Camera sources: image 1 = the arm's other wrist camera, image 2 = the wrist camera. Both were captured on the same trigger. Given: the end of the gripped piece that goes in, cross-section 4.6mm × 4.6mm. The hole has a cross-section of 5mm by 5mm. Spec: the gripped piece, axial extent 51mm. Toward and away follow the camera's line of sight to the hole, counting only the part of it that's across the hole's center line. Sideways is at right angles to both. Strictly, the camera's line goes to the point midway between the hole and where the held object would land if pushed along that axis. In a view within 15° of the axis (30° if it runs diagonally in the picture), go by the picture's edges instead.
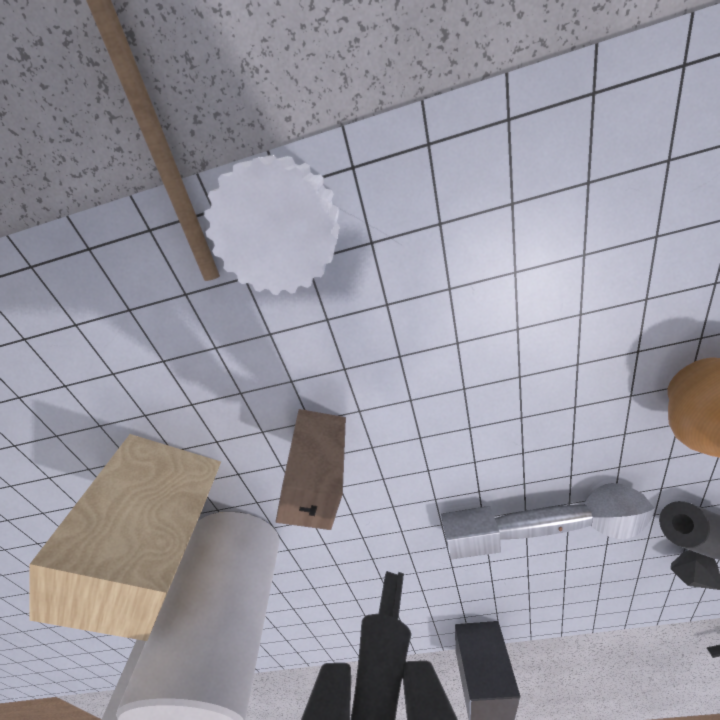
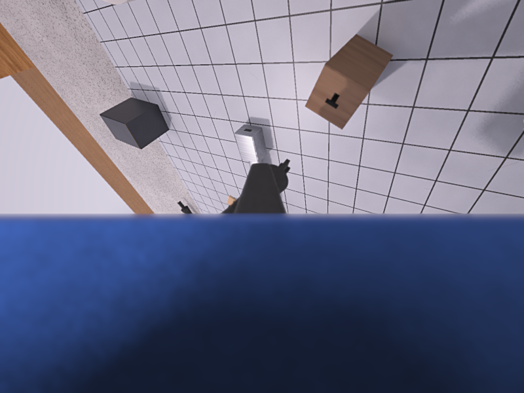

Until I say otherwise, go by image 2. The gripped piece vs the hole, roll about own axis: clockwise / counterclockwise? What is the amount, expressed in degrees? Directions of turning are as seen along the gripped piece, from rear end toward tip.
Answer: 4° counterclockwise

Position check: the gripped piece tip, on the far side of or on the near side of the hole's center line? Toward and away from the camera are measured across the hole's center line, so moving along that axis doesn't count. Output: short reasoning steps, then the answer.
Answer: Image 2: tip at (286, 163), hole at (333, 99)
Image 1: tip at (393, 575), hole at (307, 510)
Let g be the gap along the axis, d the offset away from image 2's camera, and s the offset to the right in image 2
s ≈ 1.1 mm
In image 2 it looks 29.3 mm out along the axis: 0.51 g + 0.86 d - 0.01 s = 29.3
In image 1 it looks 14.1 mm out along the axis: 0.82 g + 0.12 d - 0.56 s = 14.1
Solving: g = 14.2 mm, d = 25.7 mm
Final answer: far side

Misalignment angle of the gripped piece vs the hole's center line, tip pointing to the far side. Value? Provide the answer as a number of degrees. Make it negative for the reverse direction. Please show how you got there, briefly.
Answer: If it were straight, the gripped piece would be seen about 48° from end-on
It's seen about 35° from end-on
Its rear end leans 48 - 35 = 13° to the near side, so its tip points to the far side
Final answer: 13
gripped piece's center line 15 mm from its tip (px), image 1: (384, 637)
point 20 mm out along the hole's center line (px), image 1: (298, 582)
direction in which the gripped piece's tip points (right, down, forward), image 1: [0.22, -0.47, 0.85]
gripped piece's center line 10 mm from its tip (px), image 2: (276, 174)
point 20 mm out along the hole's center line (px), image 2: (310, 128)
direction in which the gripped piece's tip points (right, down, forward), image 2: [0.46, -0.54, 0.71]
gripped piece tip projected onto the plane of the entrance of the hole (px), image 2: (301, 144)
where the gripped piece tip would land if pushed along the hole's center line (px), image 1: (389, 526)
